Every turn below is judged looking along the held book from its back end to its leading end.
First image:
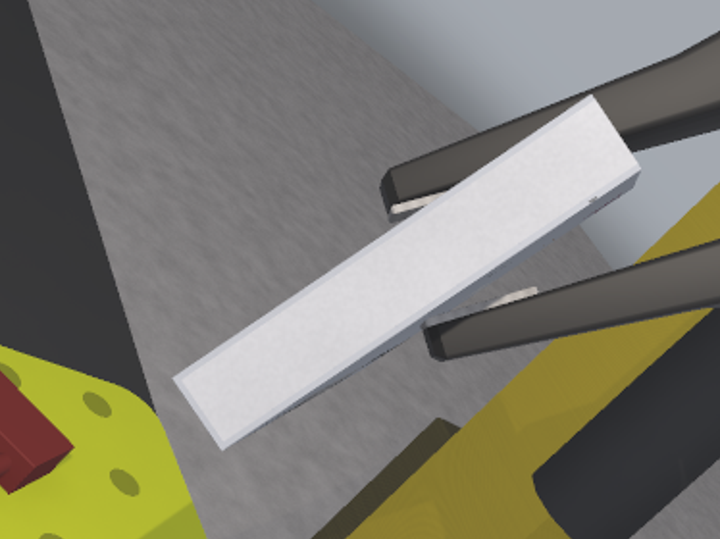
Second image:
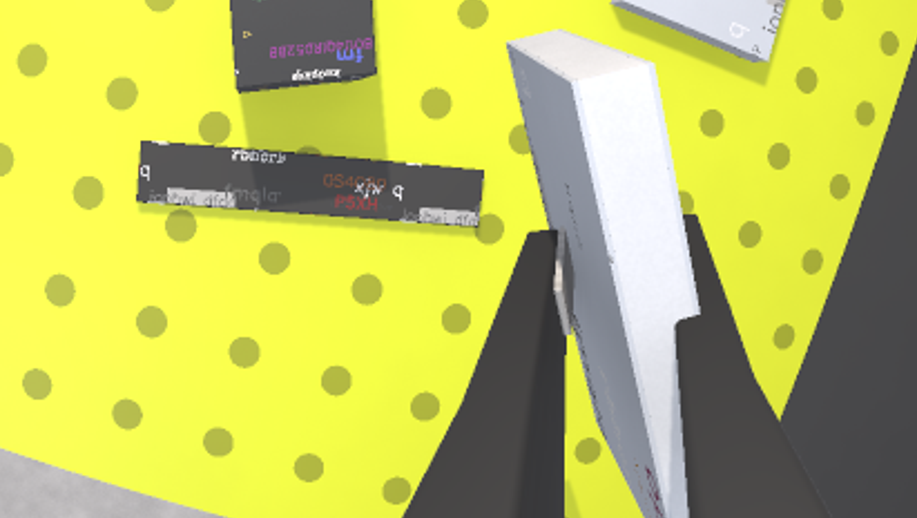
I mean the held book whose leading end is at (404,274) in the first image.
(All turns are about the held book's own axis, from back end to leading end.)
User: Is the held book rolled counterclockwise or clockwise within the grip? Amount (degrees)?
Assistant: 17 degrees clockwise
